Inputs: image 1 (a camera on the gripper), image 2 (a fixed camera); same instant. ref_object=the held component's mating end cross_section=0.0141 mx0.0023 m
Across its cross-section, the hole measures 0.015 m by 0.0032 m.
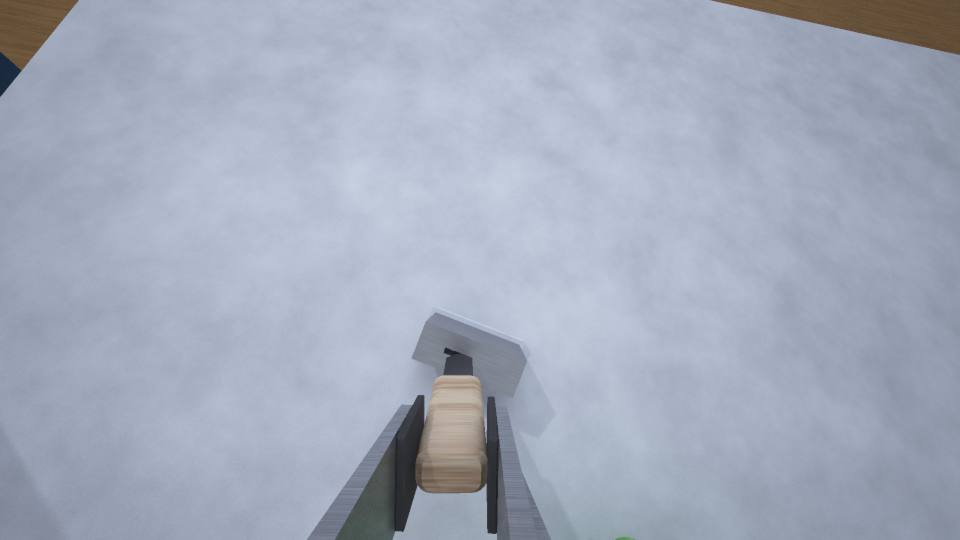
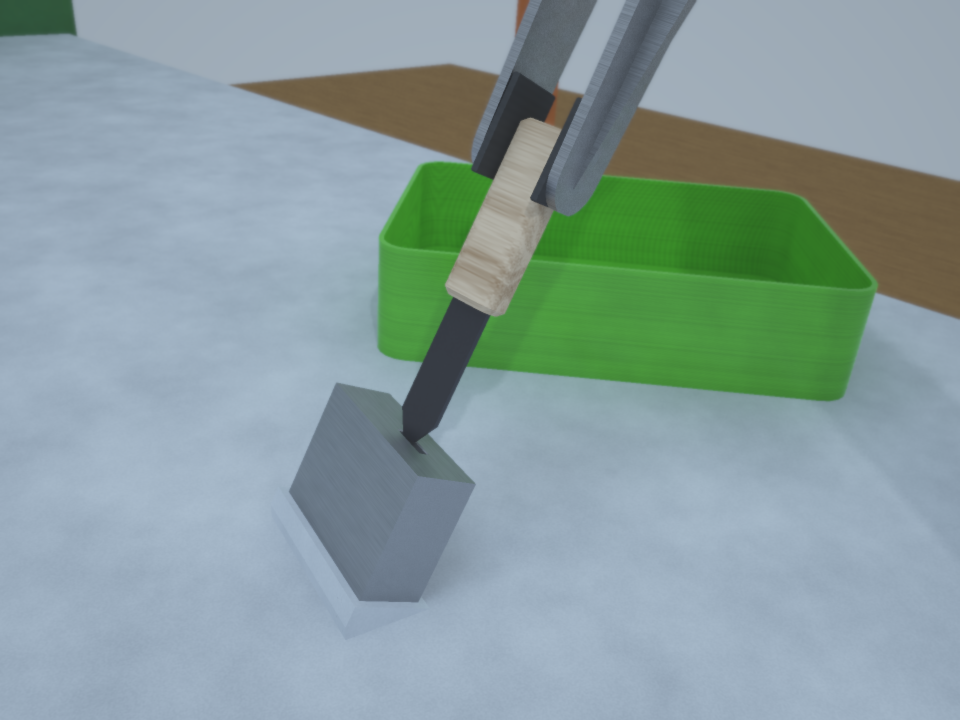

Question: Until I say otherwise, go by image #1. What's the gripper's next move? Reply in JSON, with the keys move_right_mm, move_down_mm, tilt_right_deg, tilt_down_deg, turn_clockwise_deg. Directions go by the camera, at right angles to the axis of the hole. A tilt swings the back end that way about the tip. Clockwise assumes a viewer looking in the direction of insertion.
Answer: {"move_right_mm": -1.6, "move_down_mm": 0.2, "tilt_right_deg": -2, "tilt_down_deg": -4, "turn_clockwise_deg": 20}
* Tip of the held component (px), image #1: (459, 355)
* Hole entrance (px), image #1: (456, 355)
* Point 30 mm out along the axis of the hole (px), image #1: (452, 369)
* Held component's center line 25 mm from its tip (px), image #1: (458, 370)
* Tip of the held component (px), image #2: (409, 438)
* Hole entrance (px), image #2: (413, 441)
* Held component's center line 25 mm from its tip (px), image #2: (441, 369)
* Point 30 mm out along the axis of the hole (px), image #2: (451, 359)
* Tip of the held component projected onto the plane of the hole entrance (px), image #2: (409, 439)
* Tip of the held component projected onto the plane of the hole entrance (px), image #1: (459, 355)
